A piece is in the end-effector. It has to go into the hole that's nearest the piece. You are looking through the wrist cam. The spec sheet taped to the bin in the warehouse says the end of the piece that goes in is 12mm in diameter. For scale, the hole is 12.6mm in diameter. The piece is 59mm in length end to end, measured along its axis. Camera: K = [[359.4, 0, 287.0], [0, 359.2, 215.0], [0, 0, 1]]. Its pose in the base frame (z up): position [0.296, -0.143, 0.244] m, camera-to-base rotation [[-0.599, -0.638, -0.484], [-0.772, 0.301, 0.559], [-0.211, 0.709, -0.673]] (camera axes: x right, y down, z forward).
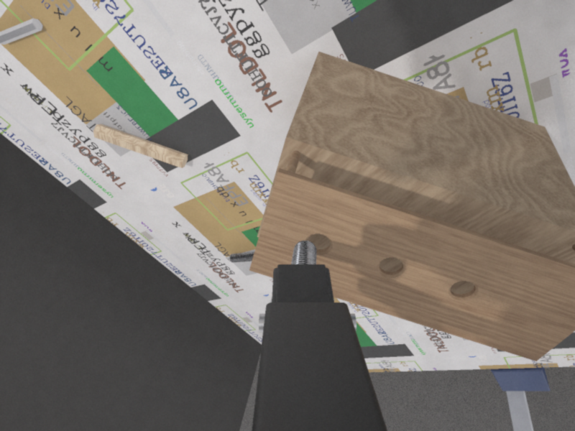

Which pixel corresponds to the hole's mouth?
(318, 244)

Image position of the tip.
(305, 250)

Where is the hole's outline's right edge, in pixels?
(330, 246)

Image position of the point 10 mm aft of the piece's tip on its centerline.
(304, 259)

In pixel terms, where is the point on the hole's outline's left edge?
(306, 242)

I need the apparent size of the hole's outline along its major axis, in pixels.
24 px

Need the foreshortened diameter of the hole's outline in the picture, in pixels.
18 px

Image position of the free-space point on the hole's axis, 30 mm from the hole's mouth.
(312, 284)

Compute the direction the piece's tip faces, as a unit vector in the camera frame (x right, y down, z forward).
[0.09, -0.36, 0.93]

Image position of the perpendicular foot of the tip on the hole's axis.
(317, 253)

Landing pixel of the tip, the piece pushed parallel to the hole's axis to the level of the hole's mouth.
(306, 240)

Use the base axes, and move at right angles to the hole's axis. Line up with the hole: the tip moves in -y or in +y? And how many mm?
-y, 4.1 mm

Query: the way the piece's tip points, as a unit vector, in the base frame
[-0.28, 0.34, -0.90]

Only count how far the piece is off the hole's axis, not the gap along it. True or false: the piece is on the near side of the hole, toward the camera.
True

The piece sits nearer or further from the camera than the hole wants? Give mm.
Nearer, 1.2 mm.

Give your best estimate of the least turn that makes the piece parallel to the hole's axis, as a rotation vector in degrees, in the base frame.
[-11, -9, 0]

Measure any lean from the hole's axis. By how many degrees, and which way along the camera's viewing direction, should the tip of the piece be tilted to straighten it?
14° toward the camera

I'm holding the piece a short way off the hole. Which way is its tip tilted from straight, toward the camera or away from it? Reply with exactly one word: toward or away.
away

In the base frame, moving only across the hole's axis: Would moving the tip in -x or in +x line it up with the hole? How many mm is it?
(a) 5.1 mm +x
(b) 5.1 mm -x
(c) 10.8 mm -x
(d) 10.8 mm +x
b
